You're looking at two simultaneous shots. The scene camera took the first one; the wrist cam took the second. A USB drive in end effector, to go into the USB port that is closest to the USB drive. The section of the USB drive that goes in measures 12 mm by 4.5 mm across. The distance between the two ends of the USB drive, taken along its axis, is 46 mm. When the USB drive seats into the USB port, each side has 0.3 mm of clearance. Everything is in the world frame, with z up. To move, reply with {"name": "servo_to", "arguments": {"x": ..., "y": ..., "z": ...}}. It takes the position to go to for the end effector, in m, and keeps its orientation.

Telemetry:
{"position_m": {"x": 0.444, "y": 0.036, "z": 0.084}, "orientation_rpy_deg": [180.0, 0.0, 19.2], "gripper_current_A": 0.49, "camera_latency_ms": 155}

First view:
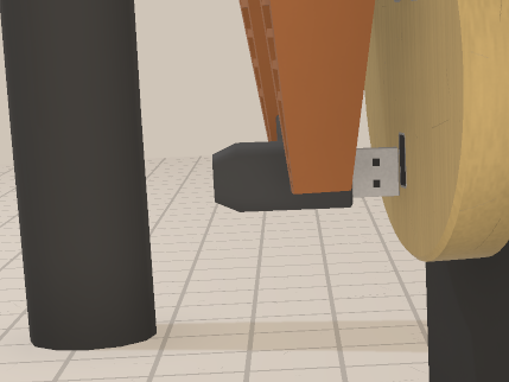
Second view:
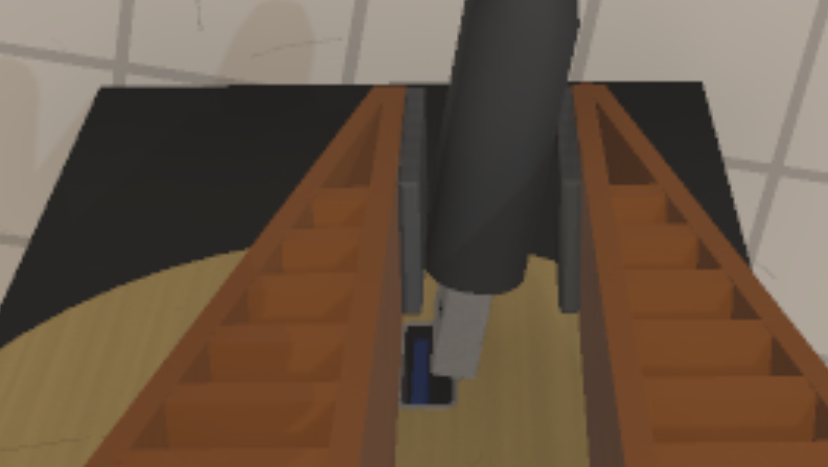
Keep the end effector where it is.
{"name": "servo_to", "arguments": {"x": 0.444, "y": 0.036, "z": 0.084}}
